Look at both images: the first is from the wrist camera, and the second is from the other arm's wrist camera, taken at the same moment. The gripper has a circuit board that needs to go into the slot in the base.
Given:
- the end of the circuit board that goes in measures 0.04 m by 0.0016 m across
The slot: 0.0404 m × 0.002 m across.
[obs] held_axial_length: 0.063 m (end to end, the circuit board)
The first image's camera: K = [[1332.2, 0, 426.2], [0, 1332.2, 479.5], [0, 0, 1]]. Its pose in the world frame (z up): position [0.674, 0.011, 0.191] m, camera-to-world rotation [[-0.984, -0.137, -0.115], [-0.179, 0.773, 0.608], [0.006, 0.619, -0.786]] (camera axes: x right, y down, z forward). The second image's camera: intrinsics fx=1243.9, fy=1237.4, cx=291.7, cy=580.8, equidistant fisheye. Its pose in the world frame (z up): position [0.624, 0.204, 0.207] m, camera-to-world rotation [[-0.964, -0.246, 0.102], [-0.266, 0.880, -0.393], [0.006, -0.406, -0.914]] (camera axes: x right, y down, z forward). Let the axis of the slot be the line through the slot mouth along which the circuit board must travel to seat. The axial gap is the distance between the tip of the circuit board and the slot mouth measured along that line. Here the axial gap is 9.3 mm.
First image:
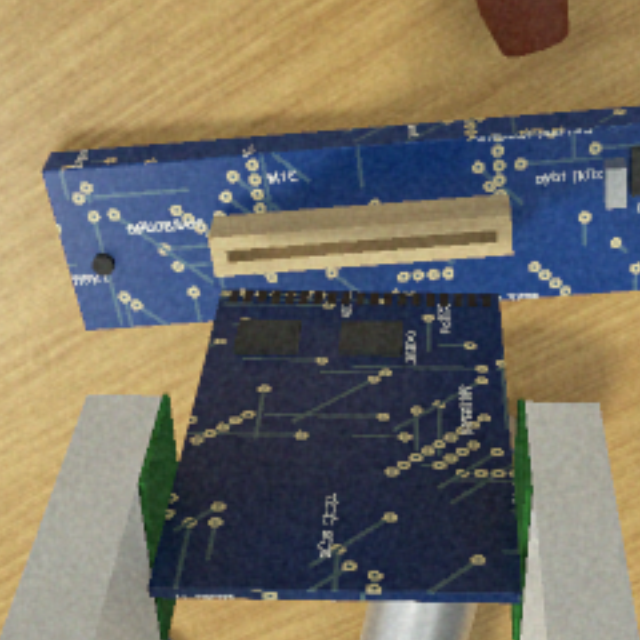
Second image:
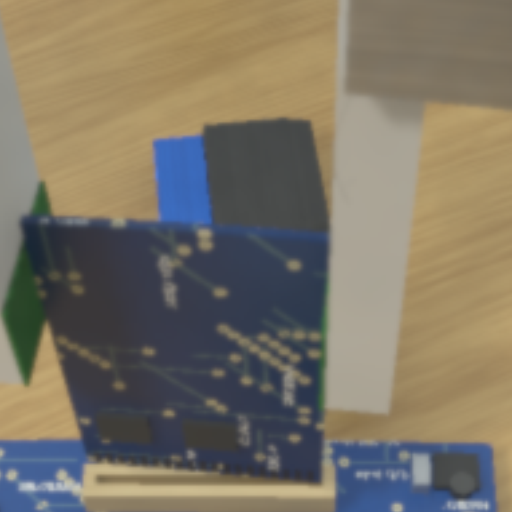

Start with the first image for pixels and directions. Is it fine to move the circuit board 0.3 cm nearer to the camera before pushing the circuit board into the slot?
Not yet. Roll the circuit board 6° anticlockwise, as seen from its rear end. Then make that move, and slide it straight in.
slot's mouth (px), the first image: [361, 246]
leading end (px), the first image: [360, 295]
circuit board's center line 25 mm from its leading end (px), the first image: [352, 393]
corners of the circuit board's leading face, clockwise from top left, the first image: [222, 288], [498, 293], [497, 302], [223, 297]
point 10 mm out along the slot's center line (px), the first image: [358, 280]
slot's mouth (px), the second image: [208, 480]
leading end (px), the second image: [204, 469]
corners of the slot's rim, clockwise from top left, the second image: [95, 474], [322, 476], [322, 486], [95, 484]
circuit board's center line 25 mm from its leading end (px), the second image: [193, 388]
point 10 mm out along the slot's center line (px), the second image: [205, 451]
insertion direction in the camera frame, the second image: [-0.01, 0.41, 0.91]
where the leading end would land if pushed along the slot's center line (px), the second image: [207, 494]
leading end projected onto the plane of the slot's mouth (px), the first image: [362, 264]
